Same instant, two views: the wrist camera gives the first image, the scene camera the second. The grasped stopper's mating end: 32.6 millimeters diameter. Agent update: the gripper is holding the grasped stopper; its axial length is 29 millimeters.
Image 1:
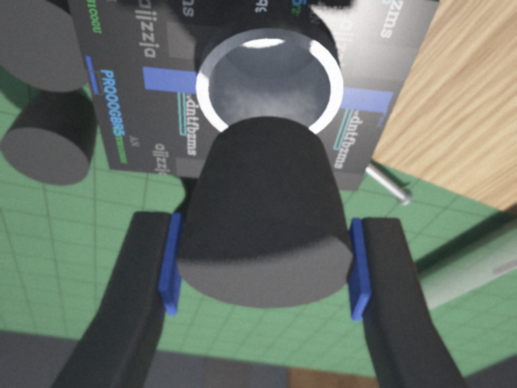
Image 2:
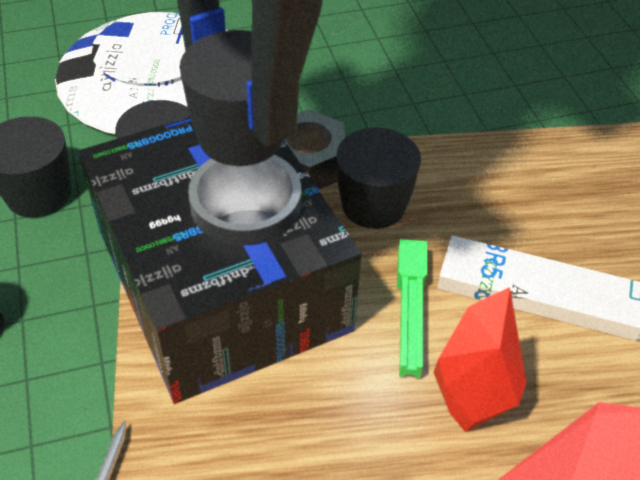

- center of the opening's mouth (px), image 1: (269, 94)
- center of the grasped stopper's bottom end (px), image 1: (267, 160)
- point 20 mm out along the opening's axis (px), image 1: (268, 147)
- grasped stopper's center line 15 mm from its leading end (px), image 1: (266, 211)
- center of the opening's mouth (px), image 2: (245, 188)
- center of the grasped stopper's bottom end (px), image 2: (241, 136)
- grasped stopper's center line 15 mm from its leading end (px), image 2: (239, 101)
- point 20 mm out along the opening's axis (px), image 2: (242, 146)
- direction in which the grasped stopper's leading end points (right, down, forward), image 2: [-0.02, 0.65, 0.76]
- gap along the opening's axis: 24.3 mm
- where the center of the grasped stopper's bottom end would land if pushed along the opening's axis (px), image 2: (244, 188)
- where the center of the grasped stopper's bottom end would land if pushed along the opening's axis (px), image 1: (269, 95)
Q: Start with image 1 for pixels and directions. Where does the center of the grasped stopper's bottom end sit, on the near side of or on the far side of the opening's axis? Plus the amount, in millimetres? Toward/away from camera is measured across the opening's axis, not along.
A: 0.1 mm to the far side
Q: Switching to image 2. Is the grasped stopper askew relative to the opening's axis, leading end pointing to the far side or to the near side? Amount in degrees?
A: 0 degrees
